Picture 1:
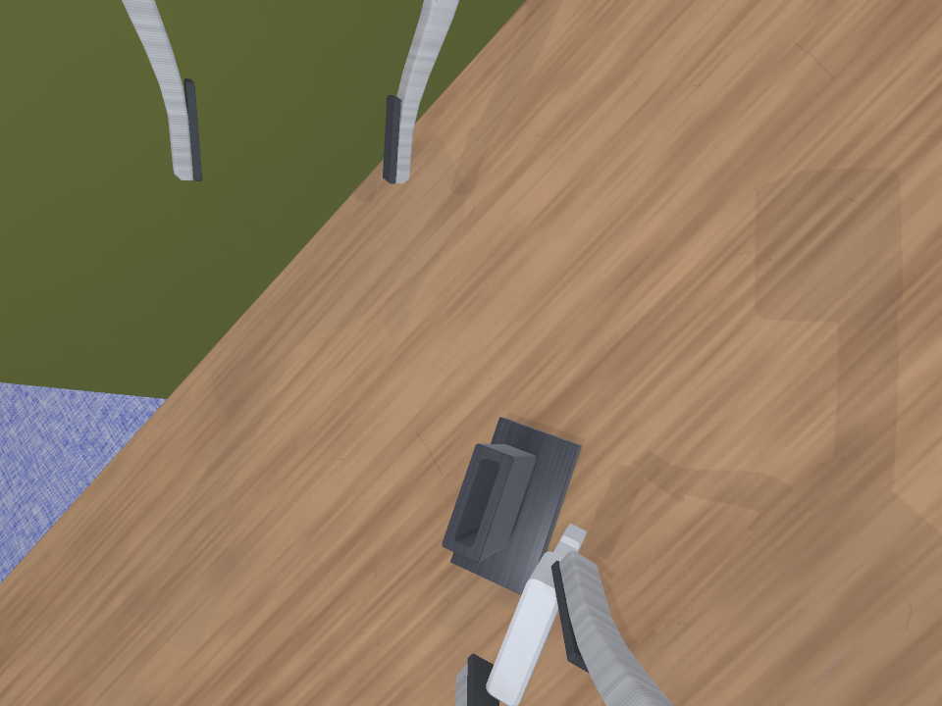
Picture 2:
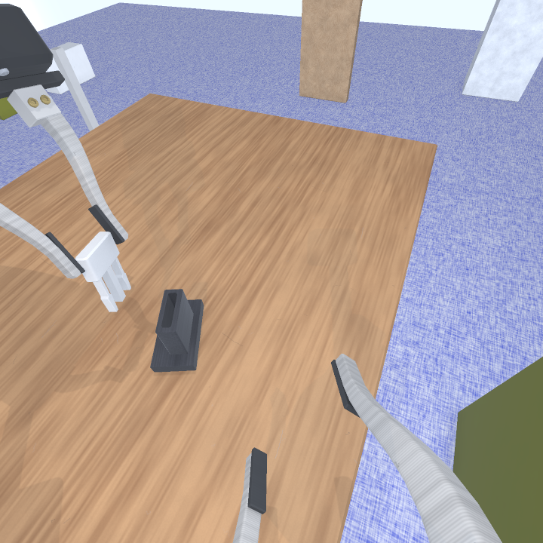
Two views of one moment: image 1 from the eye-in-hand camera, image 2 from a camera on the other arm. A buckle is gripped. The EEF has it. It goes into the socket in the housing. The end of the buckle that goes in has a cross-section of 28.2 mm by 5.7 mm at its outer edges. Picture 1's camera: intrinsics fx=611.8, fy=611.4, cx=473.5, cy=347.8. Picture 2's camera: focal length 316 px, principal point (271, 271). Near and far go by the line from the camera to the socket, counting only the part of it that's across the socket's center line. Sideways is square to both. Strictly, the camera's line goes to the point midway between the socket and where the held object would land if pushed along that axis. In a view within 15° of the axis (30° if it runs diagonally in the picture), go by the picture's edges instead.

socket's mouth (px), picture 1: (477, 502)
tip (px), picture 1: (563, 563)
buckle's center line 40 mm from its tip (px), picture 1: (529, 629)
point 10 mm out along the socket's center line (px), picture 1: (467, 504)
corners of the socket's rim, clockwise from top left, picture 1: (482, 456), (501, 463), (472, 549), (453, 540)
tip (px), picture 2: (120, 299)
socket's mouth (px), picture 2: (169, 309)
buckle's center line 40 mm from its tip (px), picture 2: (97, 253)
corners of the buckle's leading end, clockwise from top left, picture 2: (124, 287), (131, 287), (116, 311), (108, 312)
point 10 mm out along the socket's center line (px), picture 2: (165, 301)
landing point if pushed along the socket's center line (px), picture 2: (125, 305)
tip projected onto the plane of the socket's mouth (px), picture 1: (567, 559)

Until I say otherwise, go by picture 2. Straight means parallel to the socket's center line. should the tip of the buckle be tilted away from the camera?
yes

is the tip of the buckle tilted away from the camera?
no

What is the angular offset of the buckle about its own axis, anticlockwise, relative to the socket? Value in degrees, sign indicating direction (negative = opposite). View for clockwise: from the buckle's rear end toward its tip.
-5

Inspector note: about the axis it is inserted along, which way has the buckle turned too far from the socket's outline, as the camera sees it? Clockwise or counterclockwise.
clockwise

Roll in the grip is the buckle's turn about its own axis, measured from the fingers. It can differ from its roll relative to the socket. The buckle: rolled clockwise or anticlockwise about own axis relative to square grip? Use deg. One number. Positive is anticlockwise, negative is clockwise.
18

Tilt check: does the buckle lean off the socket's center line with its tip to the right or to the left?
left

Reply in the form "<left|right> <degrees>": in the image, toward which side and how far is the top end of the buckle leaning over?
right 6

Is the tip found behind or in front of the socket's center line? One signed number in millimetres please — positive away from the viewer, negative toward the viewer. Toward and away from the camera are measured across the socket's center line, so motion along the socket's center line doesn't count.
24.5

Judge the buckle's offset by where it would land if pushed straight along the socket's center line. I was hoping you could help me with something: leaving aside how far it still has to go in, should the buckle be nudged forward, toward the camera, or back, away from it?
forward

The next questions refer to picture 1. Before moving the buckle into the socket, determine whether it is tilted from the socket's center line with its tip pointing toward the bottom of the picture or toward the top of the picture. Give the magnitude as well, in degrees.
up, 10°

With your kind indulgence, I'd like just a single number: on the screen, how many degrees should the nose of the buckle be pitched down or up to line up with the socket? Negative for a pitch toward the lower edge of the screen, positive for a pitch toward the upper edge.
-10°

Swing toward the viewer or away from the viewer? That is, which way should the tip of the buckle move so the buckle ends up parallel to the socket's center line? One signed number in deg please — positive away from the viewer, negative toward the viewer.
8

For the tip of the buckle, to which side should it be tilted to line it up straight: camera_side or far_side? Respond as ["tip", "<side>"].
["tip", "far_side"]
